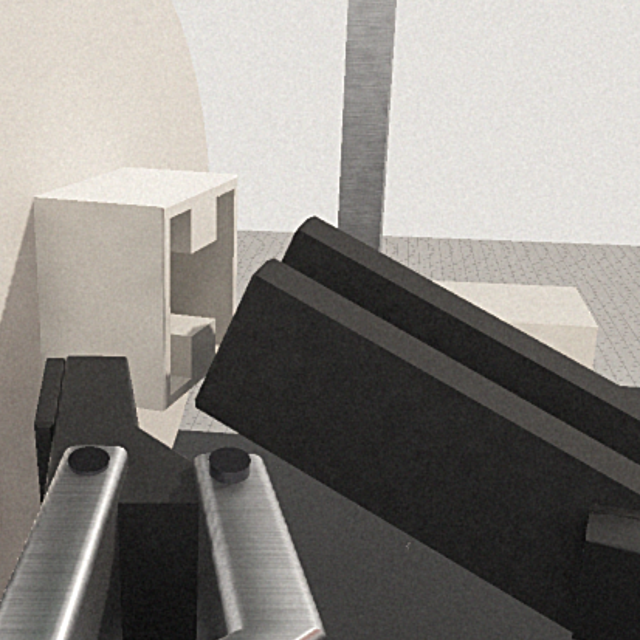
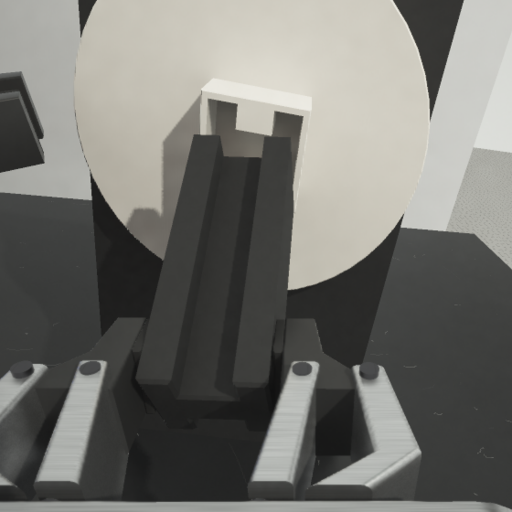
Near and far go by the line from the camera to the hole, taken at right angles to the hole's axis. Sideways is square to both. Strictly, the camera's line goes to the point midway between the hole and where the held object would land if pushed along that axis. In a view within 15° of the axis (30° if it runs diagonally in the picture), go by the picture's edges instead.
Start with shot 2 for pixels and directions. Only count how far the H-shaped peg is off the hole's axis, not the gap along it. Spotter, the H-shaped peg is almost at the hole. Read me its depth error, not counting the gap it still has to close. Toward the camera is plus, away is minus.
-2.9 mm

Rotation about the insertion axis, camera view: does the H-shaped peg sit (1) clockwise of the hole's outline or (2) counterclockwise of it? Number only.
2

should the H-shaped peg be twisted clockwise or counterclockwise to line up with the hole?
clockwise

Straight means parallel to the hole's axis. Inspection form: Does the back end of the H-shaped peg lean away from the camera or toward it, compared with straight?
The back end leans 24.1° away from the camera.
